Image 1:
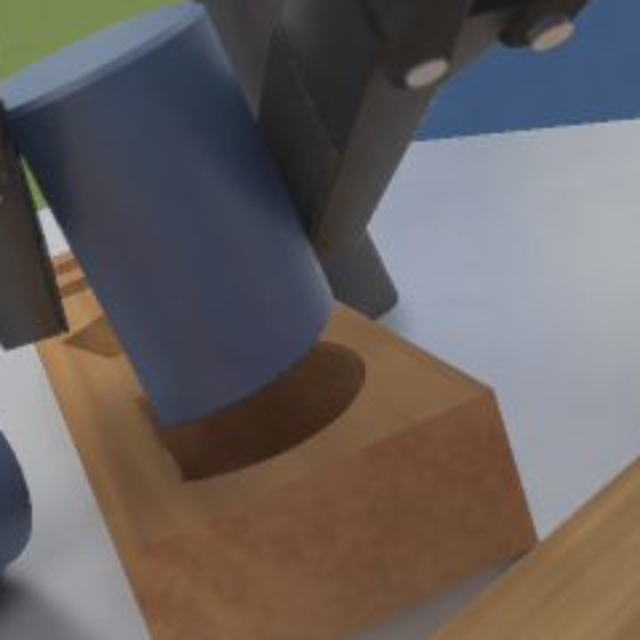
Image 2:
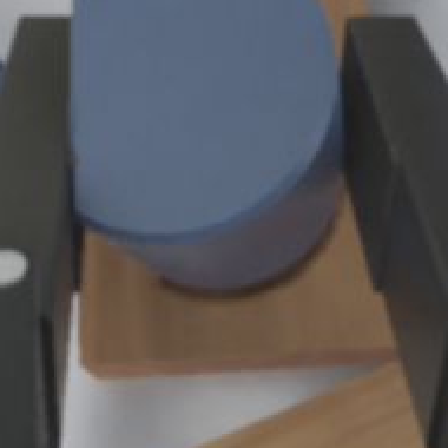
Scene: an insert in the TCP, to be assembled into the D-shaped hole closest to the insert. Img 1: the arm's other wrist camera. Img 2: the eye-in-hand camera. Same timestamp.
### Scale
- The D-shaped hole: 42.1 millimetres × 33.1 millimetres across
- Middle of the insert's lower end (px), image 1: [209, 349]
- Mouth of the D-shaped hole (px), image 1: [229, 404]
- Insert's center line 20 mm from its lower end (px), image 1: [155, 240]
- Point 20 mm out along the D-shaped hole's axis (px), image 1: [188, 290]
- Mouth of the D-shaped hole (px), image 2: [218, 176]
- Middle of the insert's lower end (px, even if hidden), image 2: [216, 159]
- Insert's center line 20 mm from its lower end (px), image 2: [198, 129]
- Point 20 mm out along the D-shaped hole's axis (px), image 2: [215, 140]
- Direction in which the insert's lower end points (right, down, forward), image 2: [0.19, 0.34, 0.92]
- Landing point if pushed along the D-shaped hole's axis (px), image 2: [218, 175]
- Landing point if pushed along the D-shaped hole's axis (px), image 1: [229, 404]
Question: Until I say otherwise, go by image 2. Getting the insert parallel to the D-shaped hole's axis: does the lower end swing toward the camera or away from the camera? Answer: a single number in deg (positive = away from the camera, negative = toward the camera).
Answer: -4
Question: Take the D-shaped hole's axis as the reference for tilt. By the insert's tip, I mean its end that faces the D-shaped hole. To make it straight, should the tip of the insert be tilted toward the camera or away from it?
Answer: The tip should be tilted 4° toward the camera.
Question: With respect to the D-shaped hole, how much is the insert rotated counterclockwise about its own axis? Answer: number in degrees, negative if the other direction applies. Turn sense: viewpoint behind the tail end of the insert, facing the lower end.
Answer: -3
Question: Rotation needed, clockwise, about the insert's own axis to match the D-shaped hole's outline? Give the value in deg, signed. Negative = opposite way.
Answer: -3
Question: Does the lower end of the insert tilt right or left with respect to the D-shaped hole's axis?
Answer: Right
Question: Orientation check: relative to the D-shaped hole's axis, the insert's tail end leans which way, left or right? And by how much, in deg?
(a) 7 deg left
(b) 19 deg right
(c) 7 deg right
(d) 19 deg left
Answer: a
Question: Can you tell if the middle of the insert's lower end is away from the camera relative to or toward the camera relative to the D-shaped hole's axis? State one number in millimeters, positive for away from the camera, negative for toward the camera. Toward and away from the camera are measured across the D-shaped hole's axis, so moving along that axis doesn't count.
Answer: 0
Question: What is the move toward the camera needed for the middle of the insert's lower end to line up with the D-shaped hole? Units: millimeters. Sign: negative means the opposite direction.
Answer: 0
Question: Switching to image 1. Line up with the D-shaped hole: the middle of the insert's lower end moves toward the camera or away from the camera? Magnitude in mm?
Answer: 0 mm
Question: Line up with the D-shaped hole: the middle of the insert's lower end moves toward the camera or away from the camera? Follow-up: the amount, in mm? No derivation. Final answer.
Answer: 0 mm
